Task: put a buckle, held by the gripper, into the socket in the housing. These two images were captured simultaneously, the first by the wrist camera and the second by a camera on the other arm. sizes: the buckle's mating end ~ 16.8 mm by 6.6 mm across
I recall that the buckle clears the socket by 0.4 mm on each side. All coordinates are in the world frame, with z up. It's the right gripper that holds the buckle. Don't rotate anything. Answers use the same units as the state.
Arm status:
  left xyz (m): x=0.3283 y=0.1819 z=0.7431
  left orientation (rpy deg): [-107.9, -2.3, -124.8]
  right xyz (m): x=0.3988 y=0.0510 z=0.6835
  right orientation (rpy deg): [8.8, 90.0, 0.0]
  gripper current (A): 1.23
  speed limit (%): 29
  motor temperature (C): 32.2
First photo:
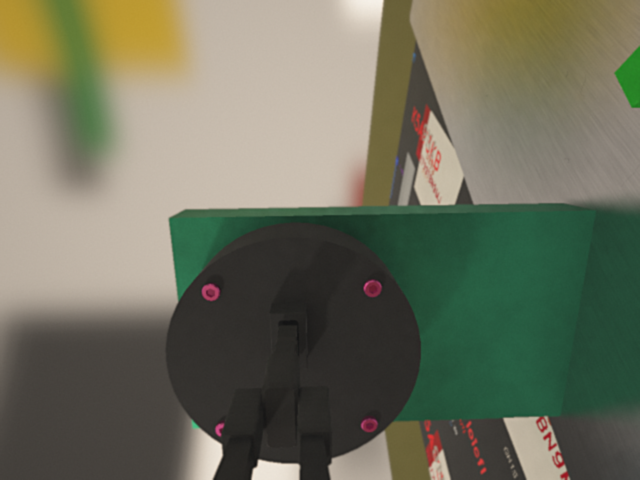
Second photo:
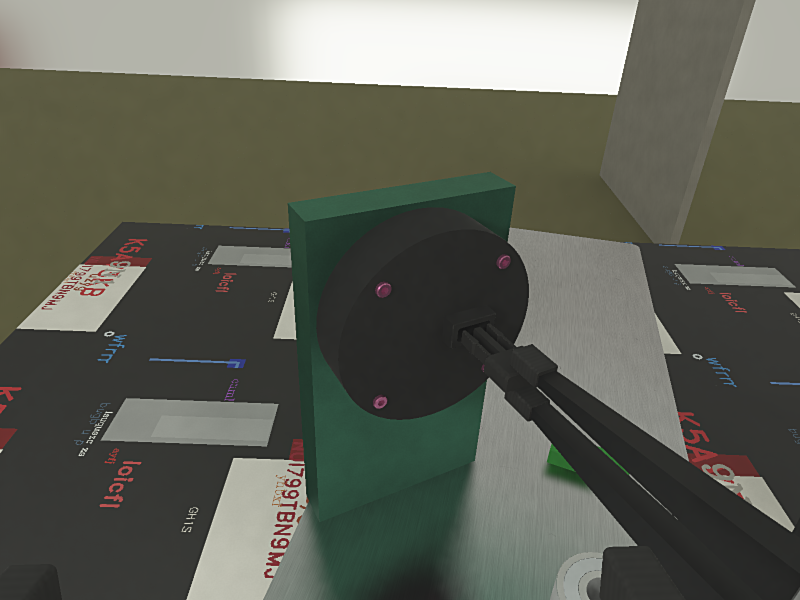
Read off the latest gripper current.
1.23 A

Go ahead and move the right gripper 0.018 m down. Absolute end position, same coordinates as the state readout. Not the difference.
x=0.3988 y=0.0510 z=0.6655
